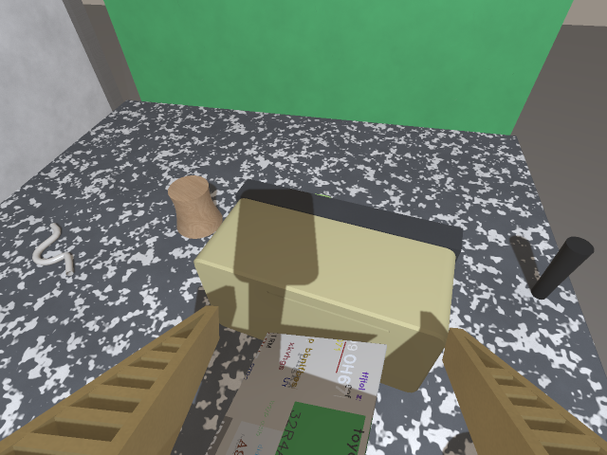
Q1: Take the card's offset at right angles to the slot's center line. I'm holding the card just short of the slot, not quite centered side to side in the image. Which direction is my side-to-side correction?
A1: Leftward.
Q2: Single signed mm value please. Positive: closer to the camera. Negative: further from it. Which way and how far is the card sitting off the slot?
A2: -5.0
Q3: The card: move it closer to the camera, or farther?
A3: Closer
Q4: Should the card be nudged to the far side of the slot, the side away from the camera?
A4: No
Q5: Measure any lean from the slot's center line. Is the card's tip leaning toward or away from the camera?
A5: It's leaning away from the camera.
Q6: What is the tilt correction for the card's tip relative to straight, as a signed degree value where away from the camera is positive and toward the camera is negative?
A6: -7°
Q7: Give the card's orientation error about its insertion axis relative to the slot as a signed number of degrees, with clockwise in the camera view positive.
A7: -21°
